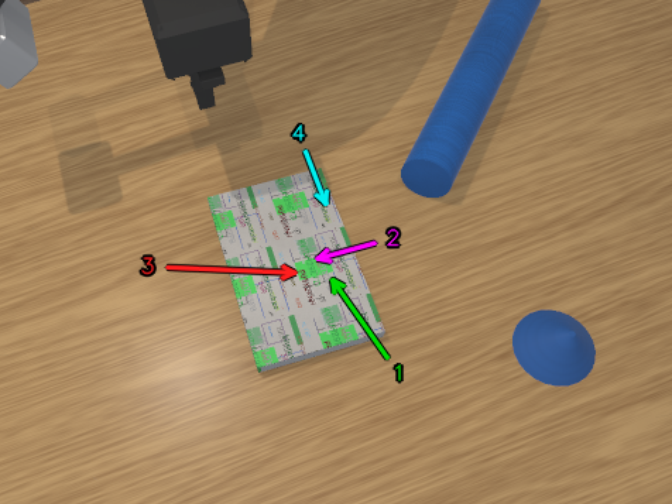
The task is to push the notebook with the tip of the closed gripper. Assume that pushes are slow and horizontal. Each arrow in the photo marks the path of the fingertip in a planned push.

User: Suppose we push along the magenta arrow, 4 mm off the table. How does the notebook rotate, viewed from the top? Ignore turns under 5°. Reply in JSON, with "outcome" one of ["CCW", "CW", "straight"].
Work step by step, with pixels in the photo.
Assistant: The push goes from (374, 243) to (317, 258).
In the photo, it goes mostly left.
The center of mass is at (291, 264).
The push's line passes through the center of mass.
Pushing left, through the center of mass, slides it with almost no turn.
Answer: {"outcome": "straight"}
